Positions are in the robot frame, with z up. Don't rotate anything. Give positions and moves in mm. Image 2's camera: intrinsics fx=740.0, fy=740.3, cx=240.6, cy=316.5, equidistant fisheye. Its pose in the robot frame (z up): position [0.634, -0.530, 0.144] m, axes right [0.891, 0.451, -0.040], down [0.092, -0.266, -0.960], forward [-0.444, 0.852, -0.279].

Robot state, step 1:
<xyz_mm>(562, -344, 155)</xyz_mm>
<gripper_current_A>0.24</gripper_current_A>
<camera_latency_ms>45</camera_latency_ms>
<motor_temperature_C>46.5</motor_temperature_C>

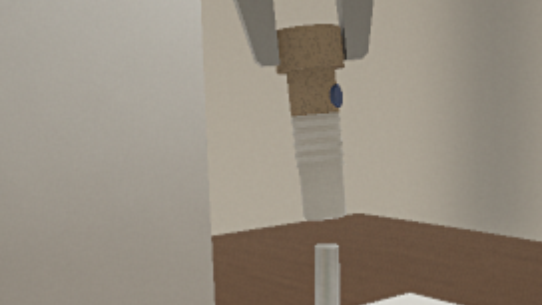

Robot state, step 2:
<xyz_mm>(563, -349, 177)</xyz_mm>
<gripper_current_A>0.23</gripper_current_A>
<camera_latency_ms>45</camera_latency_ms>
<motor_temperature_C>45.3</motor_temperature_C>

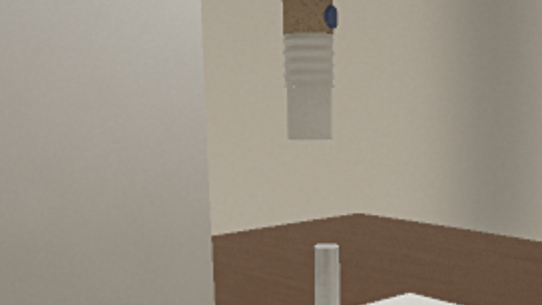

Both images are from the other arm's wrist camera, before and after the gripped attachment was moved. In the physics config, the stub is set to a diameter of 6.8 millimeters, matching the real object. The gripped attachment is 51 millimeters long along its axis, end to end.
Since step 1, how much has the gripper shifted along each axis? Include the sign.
(1, -5, 22)
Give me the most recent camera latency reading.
45 ms
